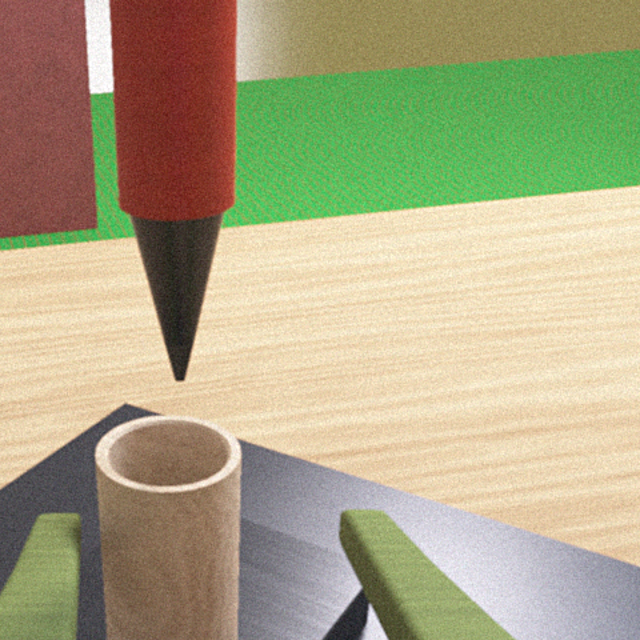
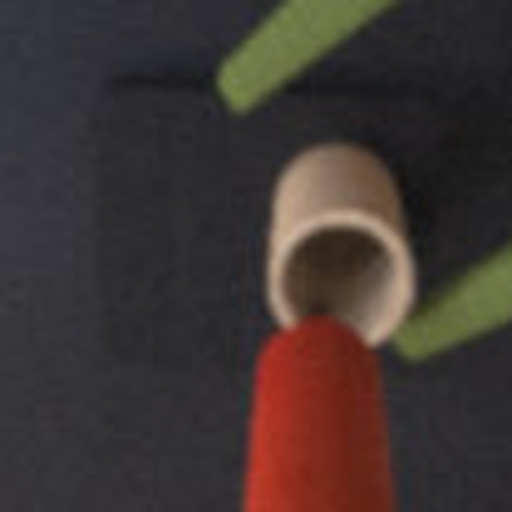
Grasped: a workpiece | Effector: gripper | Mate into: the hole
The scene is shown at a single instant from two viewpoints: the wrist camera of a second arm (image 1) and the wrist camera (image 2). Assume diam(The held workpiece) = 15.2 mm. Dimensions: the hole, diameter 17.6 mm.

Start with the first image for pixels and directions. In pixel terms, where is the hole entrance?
(167, 451)

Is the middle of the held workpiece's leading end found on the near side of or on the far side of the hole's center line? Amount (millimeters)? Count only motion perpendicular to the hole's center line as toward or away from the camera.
2.8 mm to the far side

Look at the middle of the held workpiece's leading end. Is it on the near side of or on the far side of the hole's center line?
far side

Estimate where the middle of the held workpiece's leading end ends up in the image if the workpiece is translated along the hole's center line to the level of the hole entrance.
(180, 441)

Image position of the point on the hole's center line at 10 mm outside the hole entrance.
(166, 390)

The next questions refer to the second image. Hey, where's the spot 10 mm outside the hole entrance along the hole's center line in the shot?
(342, 306)

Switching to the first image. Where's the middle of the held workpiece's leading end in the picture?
(179, 379)

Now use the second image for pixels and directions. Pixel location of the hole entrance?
(341, 284)

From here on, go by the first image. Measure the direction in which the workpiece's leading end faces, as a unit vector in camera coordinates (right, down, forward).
[0.05, 0.88, 0.47]

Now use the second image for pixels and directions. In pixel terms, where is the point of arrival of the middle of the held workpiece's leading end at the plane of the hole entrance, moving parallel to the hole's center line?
(318, 283)

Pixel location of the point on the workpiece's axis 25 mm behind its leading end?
(319, 373)

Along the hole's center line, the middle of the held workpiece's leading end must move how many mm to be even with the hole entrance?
10.2 mm

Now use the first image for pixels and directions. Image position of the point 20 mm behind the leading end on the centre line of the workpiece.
(177, 246)

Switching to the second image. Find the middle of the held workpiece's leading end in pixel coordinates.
(318, 306)

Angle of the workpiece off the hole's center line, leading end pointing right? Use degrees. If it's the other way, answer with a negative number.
0
